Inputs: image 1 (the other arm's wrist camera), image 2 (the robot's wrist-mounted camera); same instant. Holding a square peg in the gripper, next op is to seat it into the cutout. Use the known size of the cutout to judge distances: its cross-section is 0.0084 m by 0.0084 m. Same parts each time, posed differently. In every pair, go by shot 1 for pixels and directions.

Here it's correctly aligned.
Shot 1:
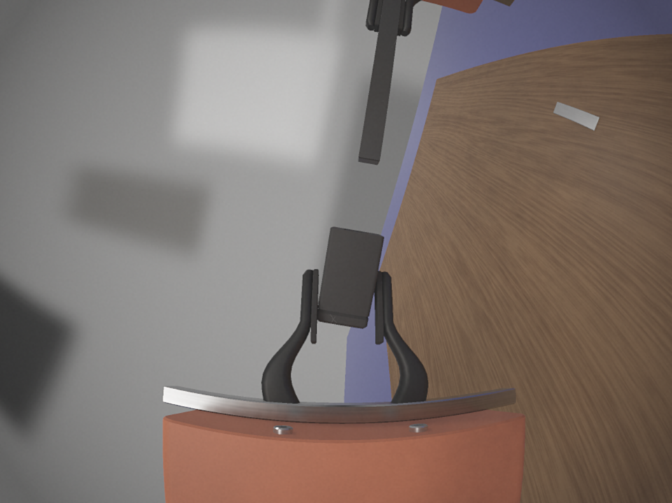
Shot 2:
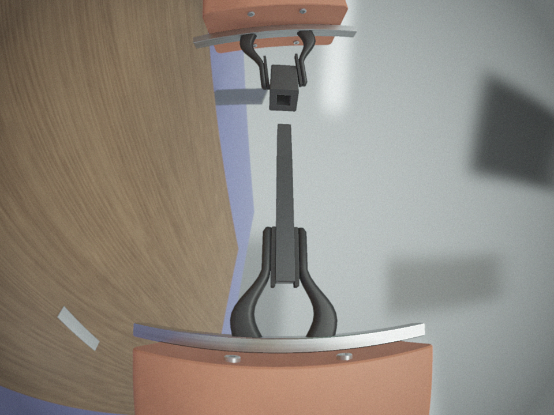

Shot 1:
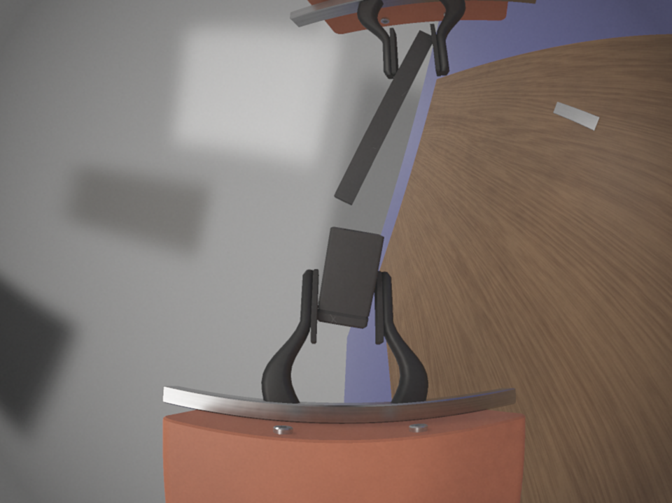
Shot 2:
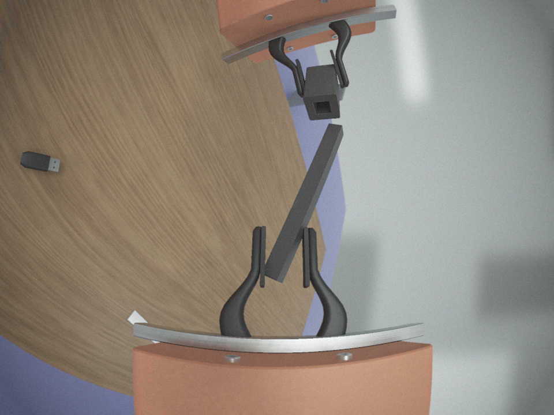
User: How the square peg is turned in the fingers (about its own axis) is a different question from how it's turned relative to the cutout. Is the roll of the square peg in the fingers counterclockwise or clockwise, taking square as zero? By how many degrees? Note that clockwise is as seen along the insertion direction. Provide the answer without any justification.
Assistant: 24 degrees counterclockwise
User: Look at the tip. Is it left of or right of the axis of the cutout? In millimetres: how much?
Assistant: 6.7 mm left
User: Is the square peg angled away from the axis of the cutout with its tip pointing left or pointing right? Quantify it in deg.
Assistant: 17 degrees left
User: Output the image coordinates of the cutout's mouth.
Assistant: (356, 231)
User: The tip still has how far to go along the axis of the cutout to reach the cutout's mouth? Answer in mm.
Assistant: 9.9 mm

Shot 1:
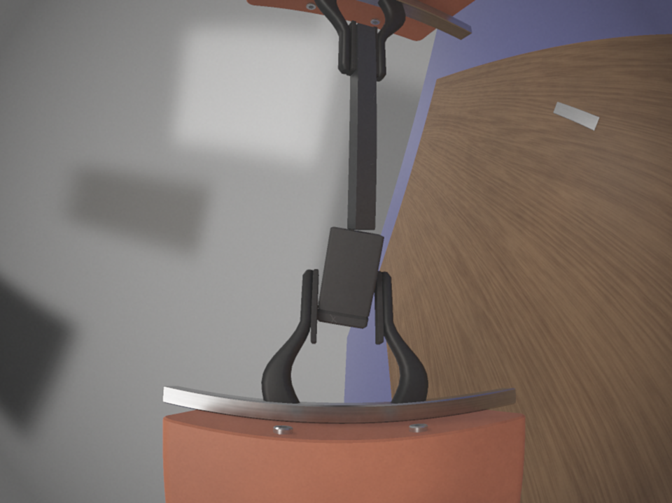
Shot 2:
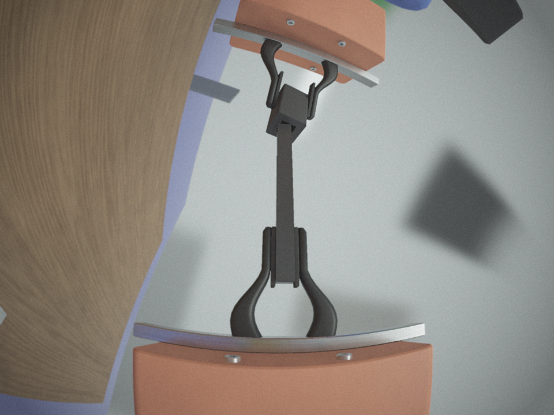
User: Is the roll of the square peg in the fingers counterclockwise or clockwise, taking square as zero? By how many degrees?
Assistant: 0 degrees
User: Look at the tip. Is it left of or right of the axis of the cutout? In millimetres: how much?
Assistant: 1.3 mm right
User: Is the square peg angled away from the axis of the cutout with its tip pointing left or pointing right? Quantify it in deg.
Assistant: 8 degrees right
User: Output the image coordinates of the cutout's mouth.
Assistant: (356, 231)
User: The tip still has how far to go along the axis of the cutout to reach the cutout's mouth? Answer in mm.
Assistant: 0.8 mm

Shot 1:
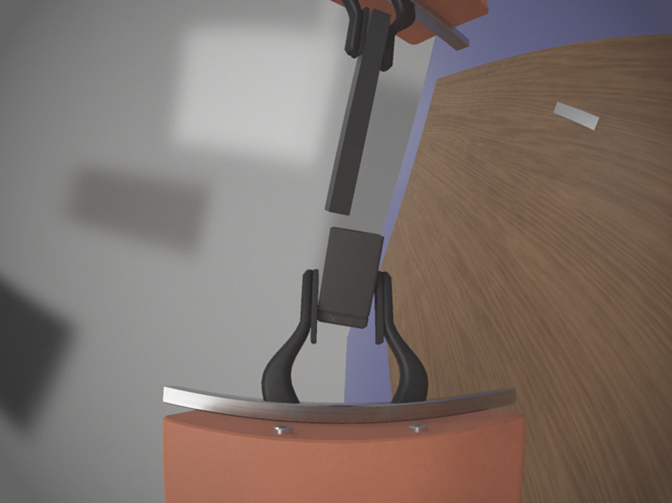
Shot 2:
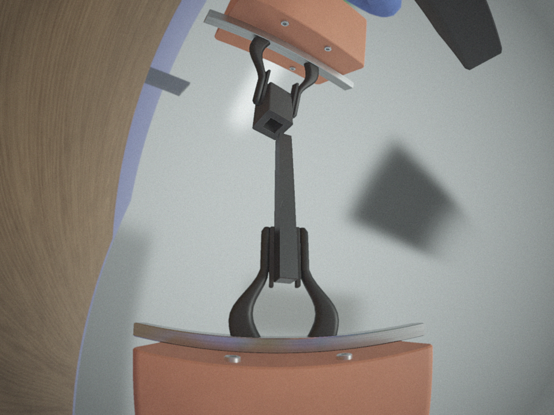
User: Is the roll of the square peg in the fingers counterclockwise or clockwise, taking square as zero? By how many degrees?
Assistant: 16 degrees clockwise
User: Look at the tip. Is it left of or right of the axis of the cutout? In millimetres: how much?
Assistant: 8.1 mm left
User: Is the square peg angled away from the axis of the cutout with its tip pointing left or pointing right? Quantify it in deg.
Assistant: 3 degrees left
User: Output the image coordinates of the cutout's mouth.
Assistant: (356, 231)
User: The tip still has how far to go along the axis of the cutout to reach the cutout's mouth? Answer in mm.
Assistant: 5.2 mm

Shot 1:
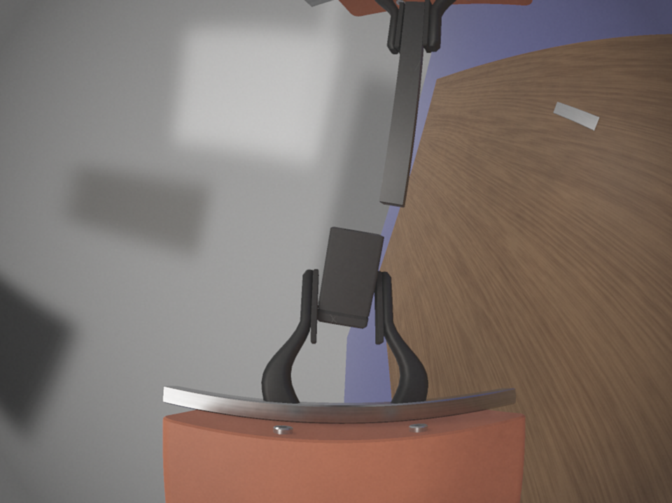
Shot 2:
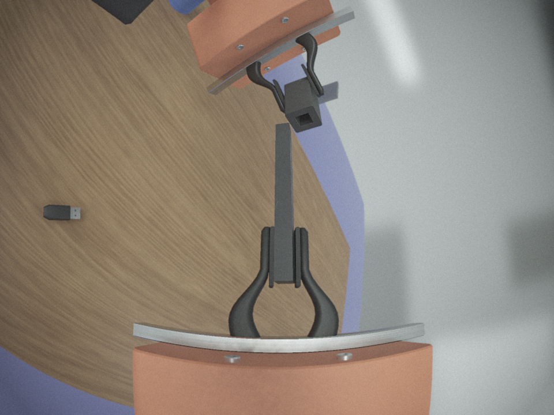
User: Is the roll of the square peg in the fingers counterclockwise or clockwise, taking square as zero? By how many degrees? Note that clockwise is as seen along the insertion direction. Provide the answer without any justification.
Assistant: 13 degrees counterclockwise
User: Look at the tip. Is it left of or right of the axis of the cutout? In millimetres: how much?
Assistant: 10.1 mm right
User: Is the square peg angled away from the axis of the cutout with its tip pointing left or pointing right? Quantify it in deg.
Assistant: 0 degrees
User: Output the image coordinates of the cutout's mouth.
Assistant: (356, 231)
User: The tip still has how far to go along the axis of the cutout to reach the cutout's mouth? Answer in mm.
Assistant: 10.5 mm

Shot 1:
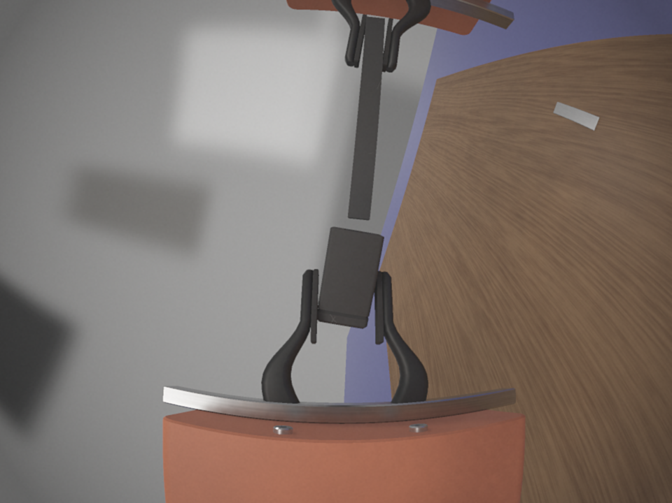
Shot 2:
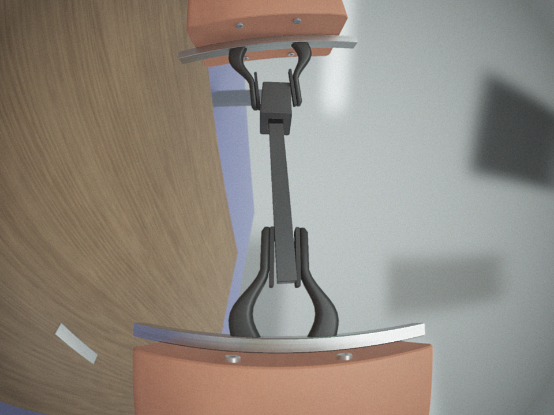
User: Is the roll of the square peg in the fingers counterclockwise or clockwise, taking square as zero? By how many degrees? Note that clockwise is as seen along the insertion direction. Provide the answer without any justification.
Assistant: 0 degrees
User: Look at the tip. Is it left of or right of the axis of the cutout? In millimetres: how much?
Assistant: 0.2 mm left
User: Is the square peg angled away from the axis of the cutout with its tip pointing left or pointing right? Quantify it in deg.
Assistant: 4 degrees right
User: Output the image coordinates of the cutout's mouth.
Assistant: (356, 231)
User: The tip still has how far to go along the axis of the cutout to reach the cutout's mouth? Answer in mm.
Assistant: 4.2 mm
